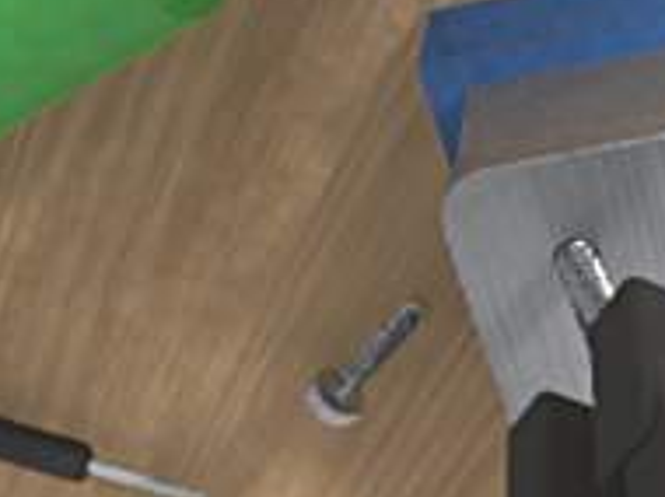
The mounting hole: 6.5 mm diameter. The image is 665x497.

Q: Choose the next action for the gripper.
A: Swing the gripped screw's tail end 13° left and 4° to the far side, pivoting on its leading end. Then guide it straight in.
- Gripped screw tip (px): (576, 260)
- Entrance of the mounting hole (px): (576, 257)
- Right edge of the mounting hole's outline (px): (600, 257)
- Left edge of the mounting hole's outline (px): (553, 257)
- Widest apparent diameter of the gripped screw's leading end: 43 px
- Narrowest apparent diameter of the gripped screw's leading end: 34 px
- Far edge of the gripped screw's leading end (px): (576, 277)
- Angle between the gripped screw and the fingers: 12°
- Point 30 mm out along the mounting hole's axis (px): (577, 412)
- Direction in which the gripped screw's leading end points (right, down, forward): [-0.21, -0.40, 0.89]
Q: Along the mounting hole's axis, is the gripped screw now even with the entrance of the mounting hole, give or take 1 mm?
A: Yes
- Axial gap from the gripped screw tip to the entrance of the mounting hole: 1 mm
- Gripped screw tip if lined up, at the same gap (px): (576, 260)
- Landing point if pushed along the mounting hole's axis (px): (576, 256)
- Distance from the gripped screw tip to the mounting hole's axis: 0 mm
